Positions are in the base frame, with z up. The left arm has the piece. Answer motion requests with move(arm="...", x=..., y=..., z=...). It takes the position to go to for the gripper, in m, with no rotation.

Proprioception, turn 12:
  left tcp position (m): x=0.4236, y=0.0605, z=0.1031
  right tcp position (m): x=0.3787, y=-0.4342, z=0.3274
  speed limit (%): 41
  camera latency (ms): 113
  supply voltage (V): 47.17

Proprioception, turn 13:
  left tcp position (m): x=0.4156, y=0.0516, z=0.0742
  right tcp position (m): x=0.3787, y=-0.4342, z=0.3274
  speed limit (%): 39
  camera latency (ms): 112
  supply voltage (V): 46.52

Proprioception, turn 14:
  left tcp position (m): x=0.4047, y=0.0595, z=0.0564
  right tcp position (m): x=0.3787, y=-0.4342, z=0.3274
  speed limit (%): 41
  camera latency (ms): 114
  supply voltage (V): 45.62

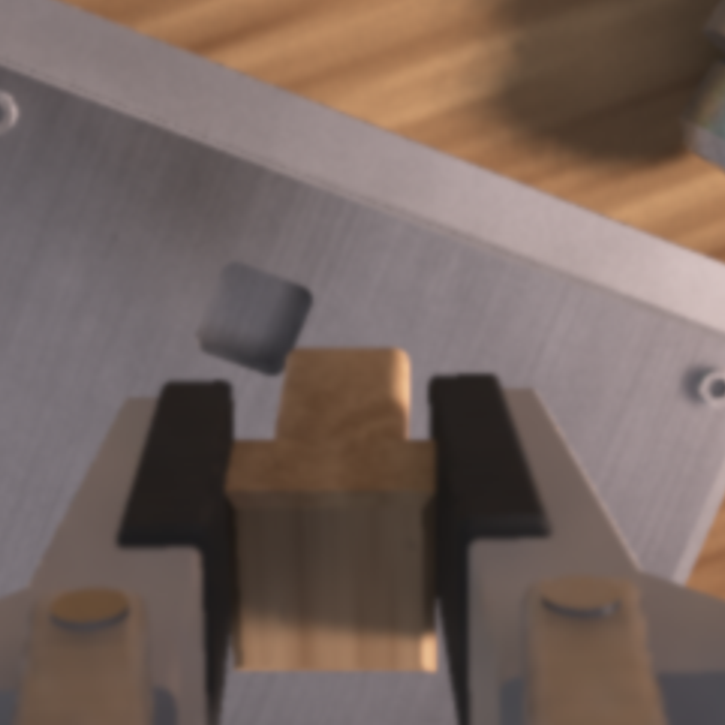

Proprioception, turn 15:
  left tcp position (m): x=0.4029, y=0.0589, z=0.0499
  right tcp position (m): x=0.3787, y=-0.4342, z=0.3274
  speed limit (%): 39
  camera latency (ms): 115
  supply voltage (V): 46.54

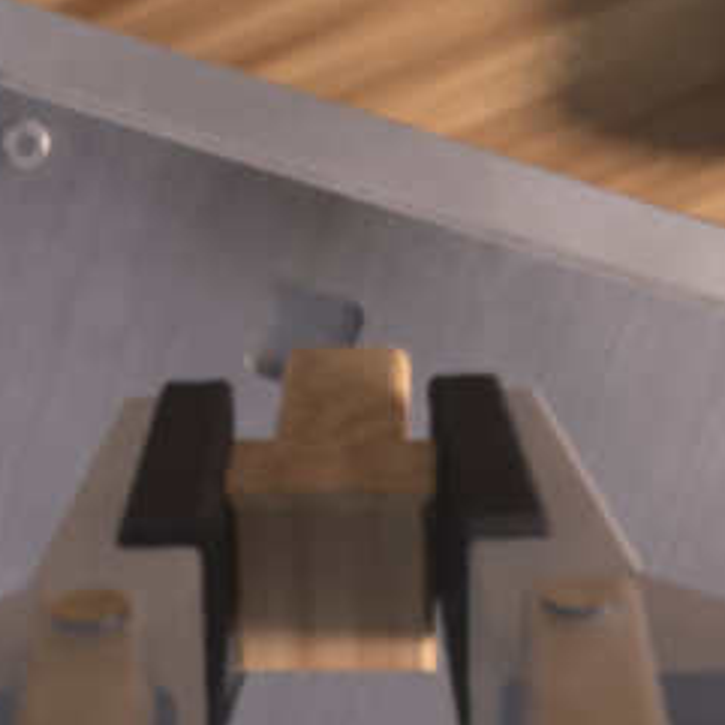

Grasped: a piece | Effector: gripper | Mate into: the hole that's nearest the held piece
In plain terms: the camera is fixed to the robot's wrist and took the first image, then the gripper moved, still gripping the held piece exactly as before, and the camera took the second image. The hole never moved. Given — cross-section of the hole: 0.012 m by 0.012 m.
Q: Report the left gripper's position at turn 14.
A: x=0.4047, y=0.0595, z=0.0564
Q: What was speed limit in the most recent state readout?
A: 39%
